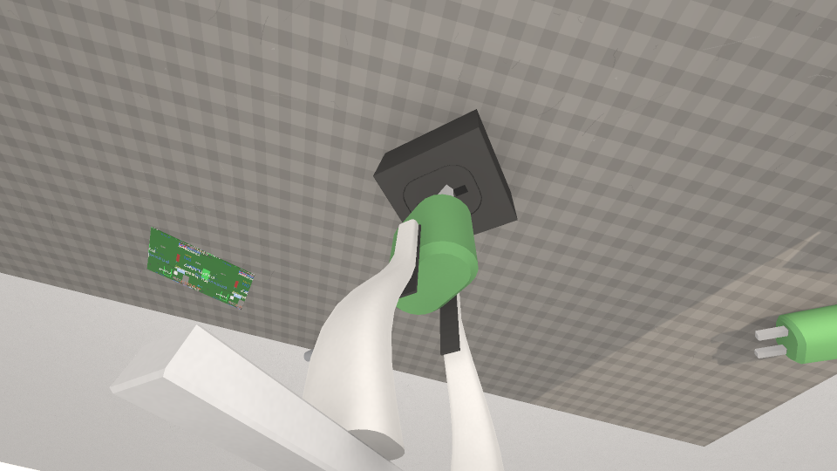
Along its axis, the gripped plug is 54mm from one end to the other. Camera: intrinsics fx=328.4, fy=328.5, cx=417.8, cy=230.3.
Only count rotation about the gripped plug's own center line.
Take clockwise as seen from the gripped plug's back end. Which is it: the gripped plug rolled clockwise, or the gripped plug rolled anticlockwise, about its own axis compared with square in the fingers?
Anticlockwise
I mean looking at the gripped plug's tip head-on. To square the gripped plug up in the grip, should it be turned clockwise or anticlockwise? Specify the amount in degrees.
26° anticlockwise
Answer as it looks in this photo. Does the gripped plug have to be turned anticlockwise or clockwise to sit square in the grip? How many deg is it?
26° clockwise
